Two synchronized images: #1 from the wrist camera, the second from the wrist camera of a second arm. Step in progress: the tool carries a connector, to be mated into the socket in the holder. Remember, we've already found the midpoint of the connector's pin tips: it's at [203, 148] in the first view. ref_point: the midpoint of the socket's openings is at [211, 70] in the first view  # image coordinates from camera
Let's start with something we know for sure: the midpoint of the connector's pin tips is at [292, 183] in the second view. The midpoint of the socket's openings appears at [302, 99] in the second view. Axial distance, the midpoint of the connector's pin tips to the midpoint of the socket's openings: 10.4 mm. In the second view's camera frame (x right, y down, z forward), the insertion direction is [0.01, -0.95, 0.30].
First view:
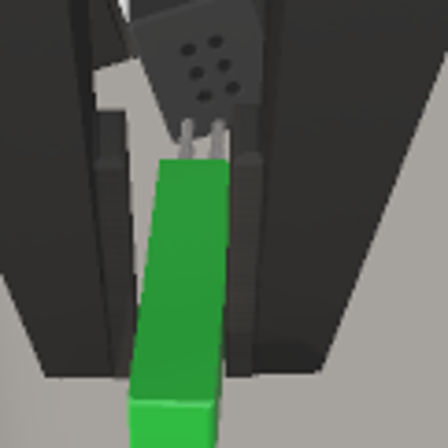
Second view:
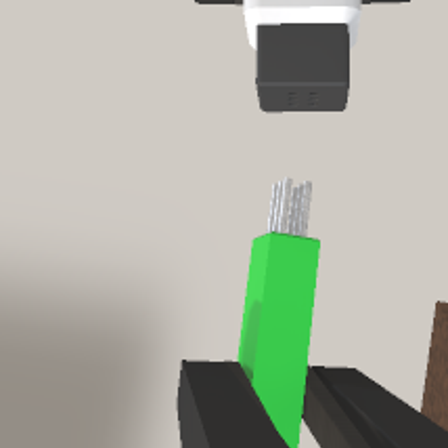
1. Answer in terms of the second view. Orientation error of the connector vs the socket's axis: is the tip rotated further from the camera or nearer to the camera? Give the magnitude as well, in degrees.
0.5 degrees further
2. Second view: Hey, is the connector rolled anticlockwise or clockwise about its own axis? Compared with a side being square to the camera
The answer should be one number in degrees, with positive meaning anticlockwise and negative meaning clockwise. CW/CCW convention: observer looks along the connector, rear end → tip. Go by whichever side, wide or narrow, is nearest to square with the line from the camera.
-14.9
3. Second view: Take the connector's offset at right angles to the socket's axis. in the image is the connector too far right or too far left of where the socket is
too far left
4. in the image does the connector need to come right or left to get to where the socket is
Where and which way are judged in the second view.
right
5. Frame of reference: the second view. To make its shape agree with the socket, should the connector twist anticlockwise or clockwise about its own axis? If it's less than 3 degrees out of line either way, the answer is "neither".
Anticlockwise
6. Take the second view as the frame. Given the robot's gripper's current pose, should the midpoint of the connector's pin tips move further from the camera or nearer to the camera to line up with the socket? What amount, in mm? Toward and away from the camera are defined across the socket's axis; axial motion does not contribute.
0.3 mm nearer
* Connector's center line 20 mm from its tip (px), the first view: [185, 310]
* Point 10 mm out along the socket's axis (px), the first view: [217, 138]
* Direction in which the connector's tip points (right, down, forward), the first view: [0.12, -0.74, 0.66]
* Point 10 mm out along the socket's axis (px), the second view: [303, 179]
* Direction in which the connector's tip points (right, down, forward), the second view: [0.13, -0.94, 0.30]
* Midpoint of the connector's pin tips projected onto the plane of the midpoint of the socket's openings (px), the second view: [292, 100]
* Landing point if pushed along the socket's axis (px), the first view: [197, 77]
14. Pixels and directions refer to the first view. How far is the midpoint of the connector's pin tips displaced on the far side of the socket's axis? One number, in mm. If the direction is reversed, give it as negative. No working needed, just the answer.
0.6
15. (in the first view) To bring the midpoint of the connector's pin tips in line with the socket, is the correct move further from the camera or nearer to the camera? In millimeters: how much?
0.6 mm nearer
